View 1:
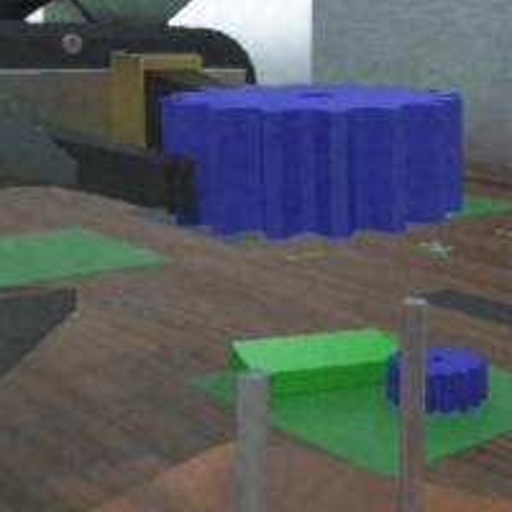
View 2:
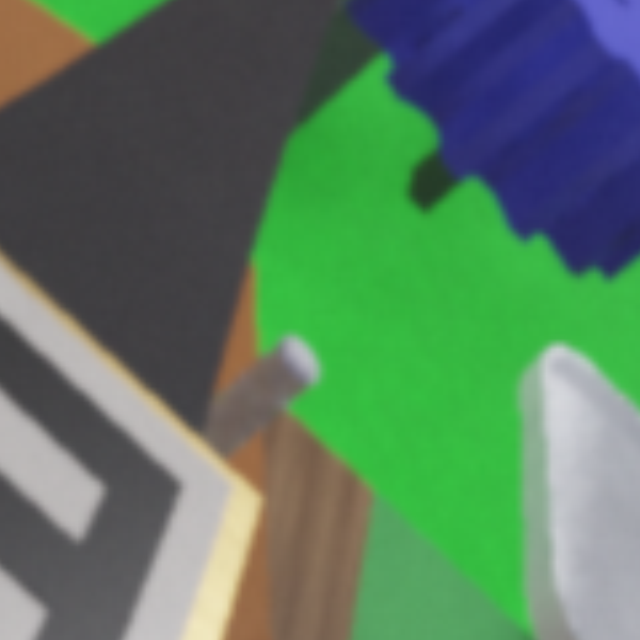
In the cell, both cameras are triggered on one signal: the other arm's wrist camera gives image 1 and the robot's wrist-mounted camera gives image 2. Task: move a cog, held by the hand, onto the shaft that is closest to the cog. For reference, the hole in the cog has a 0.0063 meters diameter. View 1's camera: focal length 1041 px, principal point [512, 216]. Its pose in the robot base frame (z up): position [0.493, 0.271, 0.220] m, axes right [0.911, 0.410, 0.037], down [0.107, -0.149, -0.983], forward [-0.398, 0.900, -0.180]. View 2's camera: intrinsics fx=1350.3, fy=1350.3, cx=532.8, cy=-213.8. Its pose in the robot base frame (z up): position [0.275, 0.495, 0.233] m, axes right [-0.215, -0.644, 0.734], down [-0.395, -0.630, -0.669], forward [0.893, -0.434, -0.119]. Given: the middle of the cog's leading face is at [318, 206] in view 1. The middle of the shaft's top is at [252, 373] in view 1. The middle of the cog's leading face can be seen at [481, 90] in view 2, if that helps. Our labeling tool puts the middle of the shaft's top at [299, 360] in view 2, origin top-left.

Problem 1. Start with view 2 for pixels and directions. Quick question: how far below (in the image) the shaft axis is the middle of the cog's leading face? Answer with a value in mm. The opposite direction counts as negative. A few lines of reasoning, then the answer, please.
Leading end at [481, 90], shaft at [299, 360]
Gap along the axis ≈ 30.8 mm
Pushed straight on, it lands at [280, 267]
Its miss has a component of 82.4 px toward the top of the picture
Scale that way ≈ 9.42 px/mm
Offset = 82.4 / 9.42 = 8.7 mm
So: -8.7
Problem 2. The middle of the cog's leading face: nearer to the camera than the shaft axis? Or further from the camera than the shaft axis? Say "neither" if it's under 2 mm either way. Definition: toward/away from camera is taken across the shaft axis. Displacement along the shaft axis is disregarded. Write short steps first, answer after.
View 2: leading end at [481, 90], shaft at [299, 360]
View 1: leading end at [318, 206], shaft at [252, 373]
Let g be the gap along the axis, d the offset away from view 2's camera, and s the offset downward in view 2
s ≈ -8.8 mm
In view 2 it looks 31.1 mm out along the axis: 0.88 g + 0.48 d + 0.02 s = 31.1
In view 1 it looks 27.1 mm out along the axis: 0.95 g - 0.31 d - 0.09 s = 27.1
Solving: g = 30.6 mm, d = 9.0 mm
So: further
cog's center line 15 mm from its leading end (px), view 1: [316, 116]
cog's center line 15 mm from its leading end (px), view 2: [586, 4]
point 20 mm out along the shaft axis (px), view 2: [438, 239]
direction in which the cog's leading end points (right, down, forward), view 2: [-0.76, 0.64, 0.11]
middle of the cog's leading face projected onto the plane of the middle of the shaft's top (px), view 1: [317, 383]
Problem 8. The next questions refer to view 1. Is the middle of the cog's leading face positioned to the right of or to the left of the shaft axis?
right
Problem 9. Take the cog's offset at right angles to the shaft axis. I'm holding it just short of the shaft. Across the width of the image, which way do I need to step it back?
To the left.
